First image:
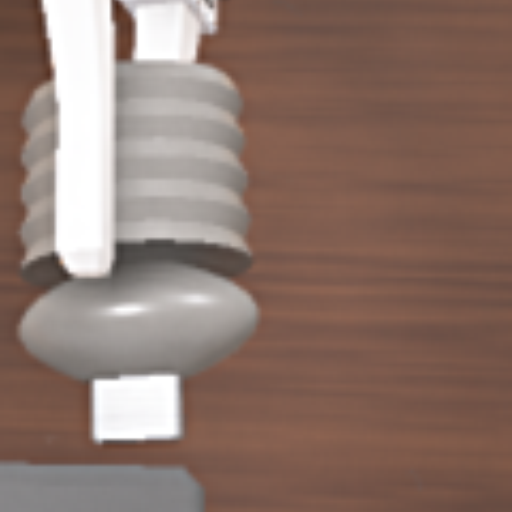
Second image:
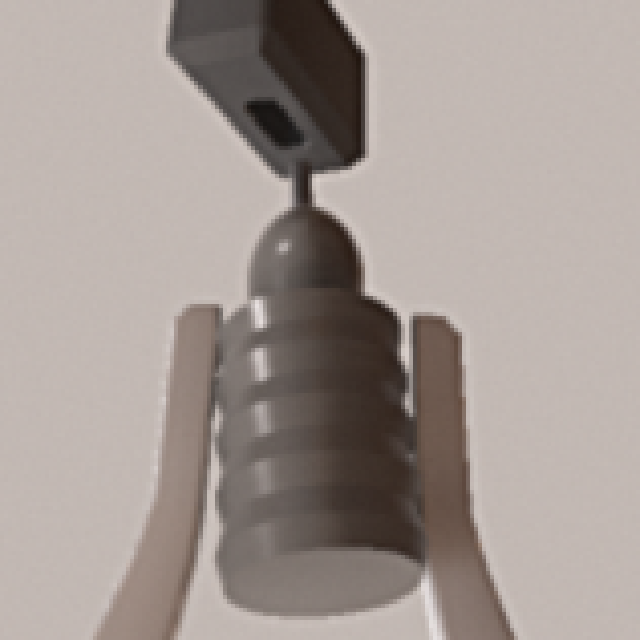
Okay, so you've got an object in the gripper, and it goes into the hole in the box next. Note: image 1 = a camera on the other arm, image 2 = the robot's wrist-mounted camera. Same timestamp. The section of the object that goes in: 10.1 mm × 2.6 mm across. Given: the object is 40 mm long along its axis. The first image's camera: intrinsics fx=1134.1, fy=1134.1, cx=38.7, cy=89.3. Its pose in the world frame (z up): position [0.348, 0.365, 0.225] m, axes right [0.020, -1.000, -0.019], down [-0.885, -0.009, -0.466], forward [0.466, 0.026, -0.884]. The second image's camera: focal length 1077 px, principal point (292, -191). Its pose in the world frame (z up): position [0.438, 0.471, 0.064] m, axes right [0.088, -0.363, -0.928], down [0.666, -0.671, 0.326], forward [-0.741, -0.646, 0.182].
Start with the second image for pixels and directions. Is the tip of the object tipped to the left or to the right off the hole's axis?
Left
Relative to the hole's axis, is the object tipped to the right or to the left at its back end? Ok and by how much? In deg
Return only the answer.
Right, 5.4 degrees
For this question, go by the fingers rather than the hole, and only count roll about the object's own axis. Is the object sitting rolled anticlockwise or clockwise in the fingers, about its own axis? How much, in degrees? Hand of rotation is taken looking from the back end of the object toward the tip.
Anticlockwise, 0.1 degrees
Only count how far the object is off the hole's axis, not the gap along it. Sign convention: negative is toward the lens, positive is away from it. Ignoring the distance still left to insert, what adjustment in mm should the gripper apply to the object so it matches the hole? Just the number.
-8
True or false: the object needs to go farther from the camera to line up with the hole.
False
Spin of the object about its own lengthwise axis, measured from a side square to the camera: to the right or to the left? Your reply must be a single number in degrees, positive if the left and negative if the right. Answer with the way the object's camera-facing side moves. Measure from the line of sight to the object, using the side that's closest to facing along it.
-2.4
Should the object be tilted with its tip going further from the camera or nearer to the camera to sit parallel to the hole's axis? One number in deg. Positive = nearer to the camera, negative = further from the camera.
2.6
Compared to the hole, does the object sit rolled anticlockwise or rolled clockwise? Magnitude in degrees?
Clockwise, 23.3 degrees
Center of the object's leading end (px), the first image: (137, 440)
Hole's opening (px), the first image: (56, 465)
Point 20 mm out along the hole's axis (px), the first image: (59, 277)
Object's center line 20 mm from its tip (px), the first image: (133, 258)
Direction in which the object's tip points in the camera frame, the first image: [-0.01, 0.90, -0.43]
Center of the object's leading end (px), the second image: (299, 180)
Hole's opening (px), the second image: (277, 125)
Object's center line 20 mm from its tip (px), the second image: (309, 355)
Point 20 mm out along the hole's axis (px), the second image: (266, 302)
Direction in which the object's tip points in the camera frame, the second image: [-0.05, -0.67, 0.74]
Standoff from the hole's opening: 3 mm
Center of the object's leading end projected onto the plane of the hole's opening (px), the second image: (300, 159)
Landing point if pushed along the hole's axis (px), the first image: (138, 467)
